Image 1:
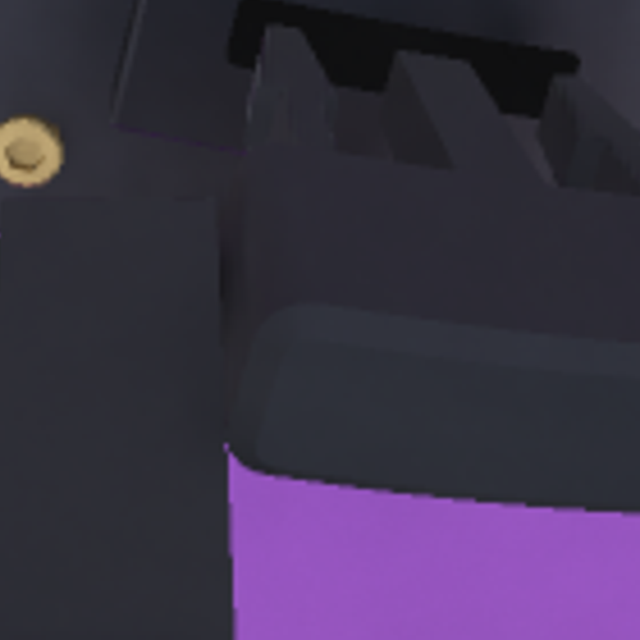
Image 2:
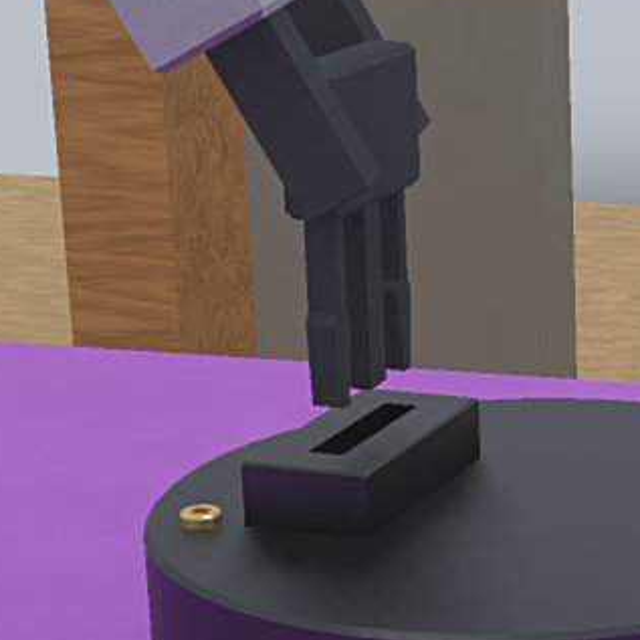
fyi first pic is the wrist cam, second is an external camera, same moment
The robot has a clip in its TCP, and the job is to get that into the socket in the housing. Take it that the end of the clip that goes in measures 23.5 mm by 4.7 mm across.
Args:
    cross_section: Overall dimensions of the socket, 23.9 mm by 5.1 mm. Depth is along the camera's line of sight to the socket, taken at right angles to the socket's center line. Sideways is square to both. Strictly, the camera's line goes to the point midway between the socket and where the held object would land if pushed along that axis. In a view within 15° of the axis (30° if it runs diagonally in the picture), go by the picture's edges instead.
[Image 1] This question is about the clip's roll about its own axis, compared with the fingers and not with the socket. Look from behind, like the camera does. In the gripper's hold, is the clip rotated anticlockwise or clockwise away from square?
It's rotated clockwise by 15 degrees.
